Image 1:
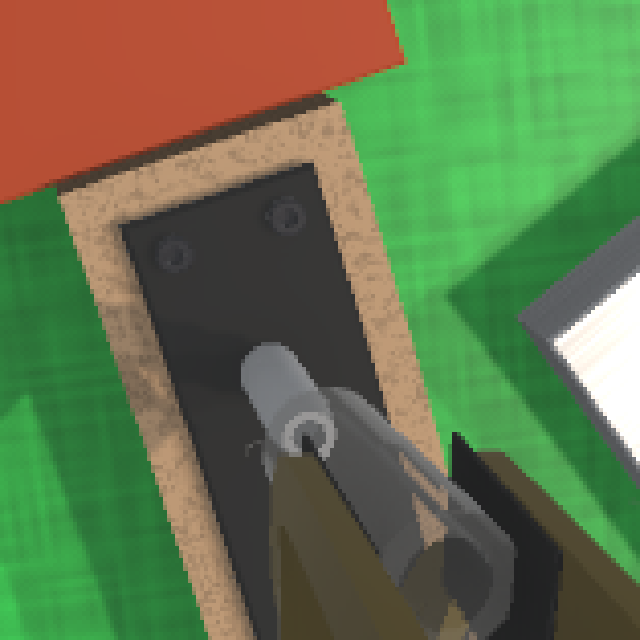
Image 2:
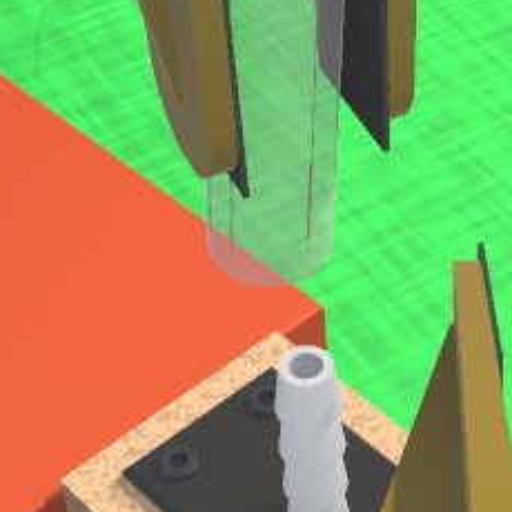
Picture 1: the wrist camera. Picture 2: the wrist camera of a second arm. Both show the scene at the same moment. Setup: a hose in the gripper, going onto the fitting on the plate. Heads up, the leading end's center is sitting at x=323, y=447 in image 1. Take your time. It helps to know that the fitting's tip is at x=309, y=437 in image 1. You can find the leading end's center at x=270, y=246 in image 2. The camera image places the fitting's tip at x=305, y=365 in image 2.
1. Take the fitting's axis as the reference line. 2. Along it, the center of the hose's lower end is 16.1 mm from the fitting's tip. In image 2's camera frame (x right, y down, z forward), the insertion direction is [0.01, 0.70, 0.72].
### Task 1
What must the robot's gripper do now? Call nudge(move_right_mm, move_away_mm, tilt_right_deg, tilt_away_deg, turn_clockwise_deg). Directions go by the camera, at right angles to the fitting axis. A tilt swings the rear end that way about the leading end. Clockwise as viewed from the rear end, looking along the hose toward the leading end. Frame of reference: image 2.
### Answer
nudge(2.7, -3.0, -5, -1, 0)
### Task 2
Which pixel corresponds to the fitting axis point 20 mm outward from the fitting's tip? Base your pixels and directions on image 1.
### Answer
x=343, y=492
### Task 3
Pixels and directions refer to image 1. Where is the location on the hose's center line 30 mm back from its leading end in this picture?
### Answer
x=412, y=546
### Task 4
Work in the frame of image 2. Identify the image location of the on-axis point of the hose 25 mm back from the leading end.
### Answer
x=272, y=49
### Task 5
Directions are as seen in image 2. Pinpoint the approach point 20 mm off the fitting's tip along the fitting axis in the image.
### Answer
x=295, y=236
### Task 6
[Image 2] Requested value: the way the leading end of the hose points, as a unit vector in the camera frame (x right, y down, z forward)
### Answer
[-0.07, 0.72, 0.69]
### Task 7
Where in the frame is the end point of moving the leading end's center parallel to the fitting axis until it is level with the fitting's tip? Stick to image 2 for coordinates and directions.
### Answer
x=280, y=348
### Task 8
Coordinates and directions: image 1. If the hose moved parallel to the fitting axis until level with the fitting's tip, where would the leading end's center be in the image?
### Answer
x=297, y=406
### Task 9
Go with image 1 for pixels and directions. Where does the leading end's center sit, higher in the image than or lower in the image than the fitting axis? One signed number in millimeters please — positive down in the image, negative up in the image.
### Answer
-3.7
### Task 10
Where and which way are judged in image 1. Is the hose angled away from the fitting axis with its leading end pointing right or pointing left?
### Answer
left
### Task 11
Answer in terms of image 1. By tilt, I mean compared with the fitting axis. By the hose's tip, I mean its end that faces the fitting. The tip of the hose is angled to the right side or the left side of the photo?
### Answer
It is angled to the left side.
